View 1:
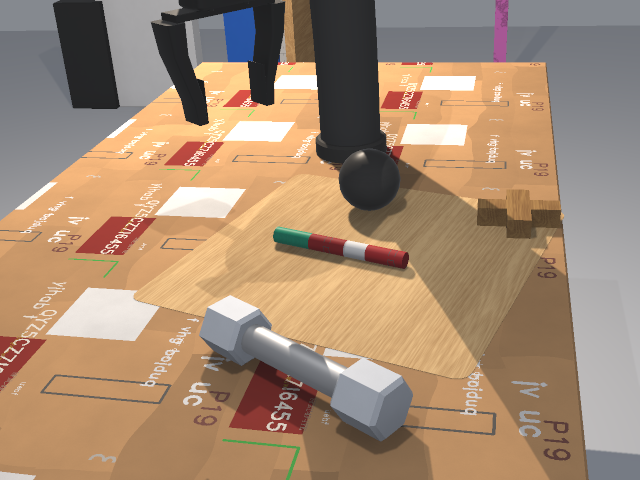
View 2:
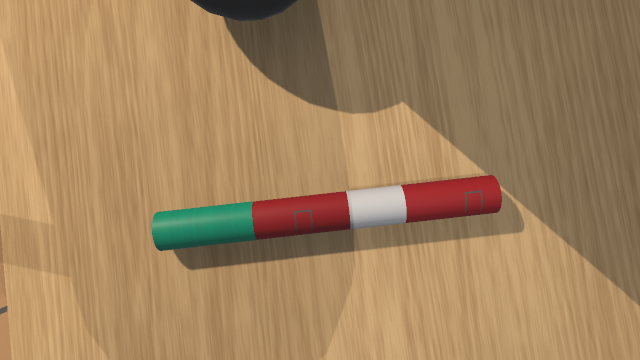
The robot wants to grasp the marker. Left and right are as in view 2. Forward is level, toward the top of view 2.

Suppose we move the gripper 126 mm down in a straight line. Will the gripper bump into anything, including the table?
No
